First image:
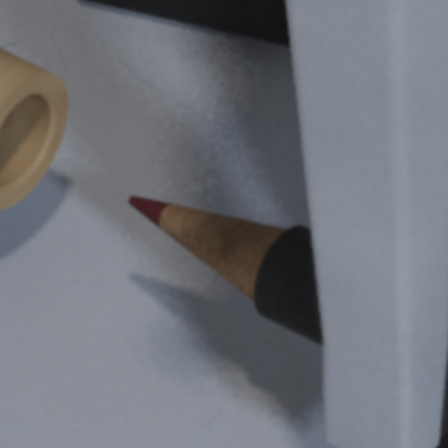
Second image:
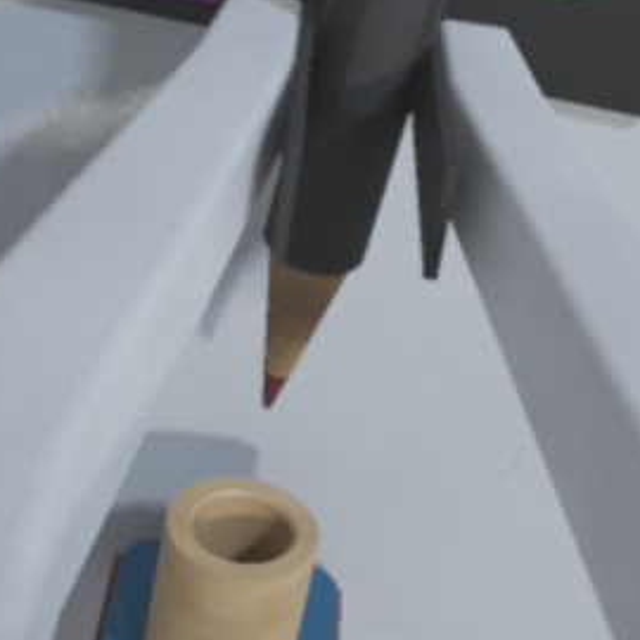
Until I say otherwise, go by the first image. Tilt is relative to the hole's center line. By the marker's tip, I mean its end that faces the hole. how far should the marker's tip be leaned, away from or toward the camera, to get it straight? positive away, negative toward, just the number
-7°

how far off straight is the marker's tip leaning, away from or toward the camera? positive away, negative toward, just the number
+7°

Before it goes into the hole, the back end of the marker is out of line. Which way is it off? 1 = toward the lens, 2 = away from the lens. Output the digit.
1

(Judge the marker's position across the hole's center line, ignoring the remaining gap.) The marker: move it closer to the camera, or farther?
Closer

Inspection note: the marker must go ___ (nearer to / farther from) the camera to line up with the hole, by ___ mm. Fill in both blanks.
Nearer to, 0.6 mm
